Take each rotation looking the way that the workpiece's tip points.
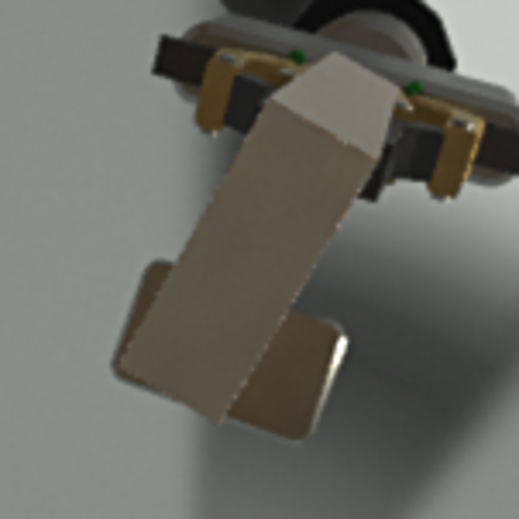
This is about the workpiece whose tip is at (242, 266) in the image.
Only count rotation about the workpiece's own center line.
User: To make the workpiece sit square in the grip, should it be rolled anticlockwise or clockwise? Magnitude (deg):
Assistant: 14° clockwise

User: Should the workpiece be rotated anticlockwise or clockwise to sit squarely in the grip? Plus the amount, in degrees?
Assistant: 14° clockwise

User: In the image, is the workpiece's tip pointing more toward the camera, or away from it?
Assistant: toward
